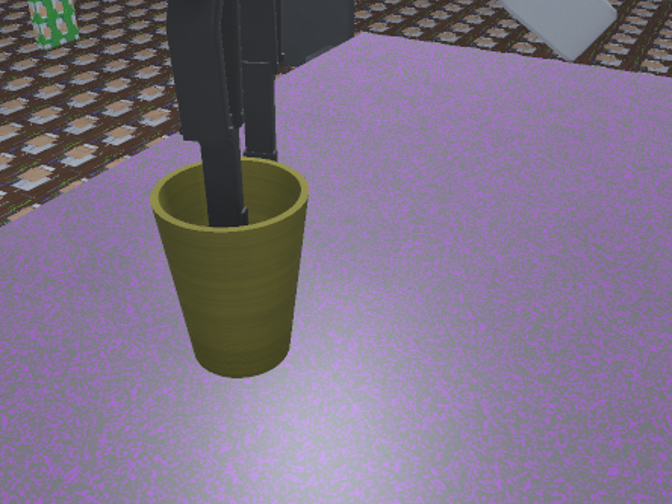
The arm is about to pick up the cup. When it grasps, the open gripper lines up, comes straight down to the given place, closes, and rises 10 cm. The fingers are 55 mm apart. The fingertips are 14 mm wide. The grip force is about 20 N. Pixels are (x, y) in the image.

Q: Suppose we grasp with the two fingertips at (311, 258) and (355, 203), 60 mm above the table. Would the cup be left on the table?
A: Yes
